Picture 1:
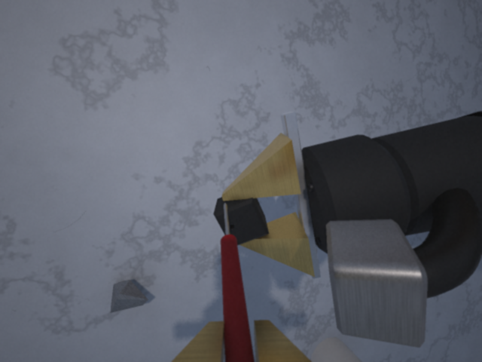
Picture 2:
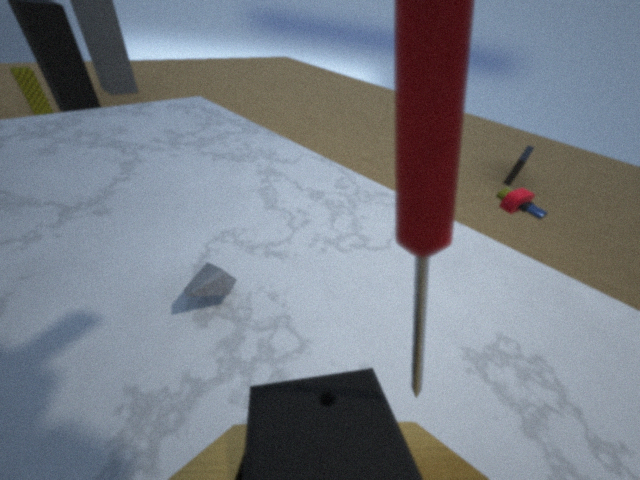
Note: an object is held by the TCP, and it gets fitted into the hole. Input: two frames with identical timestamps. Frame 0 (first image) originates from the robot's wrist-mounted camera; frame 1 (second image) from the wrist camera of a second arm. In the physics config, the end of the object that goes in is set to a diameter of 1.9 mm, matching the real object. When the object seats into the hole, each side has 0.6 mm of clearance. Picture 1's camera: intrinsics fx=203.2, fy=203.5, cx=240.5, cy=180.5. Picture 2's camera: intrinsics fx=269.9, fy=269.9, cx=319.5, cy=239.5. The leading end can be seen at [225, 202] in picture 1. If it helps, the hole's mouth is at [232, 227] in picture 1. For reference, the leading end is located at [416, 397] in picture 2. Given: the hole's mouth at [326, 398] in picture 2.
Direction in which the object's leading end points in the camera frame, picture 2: [0.12, 0.90, 0.42]
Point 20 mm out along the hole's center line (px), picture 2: [326, 305]
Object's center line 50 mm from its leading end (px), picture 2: [429, 83]
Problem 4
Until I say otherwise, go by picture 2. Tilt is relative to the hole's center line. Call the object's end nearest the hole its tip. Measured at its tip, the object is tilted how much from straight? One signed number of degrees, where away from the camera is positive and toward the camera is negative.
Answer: +7°
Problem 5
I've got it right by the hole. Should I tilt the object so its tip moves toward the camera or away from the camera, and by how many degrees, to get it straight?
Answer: Tip toward the camera, 7°
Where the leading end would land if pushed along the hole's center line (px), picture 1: [225, 202]
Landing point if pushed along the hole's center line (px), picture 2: [416, 399]
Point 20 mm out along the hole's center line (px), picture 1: [230, 248]
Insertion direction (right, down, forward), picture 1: [0.00, -0.33, 0.94]
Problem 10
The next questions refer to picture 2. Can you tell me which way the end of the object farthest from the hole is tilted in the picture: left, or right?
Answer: Left
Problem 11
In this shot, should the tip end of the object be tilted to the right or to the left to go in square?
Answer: It should be tilted to the left.
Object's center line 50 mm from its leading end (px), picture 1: [231, 276]
